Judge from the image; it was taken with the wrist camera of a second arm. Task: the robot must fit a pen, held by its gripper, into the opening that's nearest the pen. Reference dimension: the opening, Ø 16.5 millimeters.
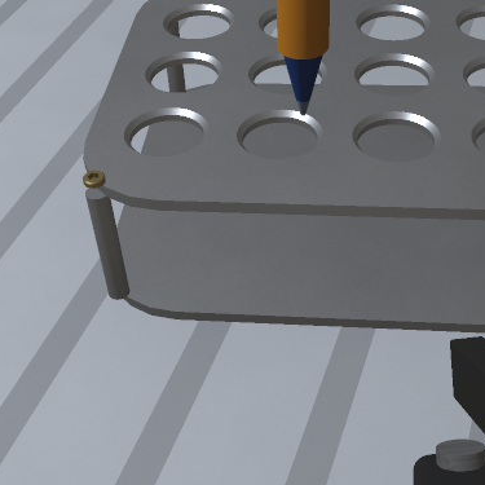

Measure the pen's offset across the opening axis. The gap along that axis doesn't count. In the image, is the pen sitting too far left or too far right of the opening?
Right
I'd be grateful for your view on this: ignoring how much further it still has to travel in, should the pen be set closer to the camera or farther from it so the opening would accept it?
farther
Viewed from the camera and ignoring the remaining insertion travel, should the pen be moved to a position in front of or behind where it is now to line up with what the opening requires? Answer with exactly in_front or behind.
behind
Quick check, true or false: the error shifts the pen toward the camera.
True
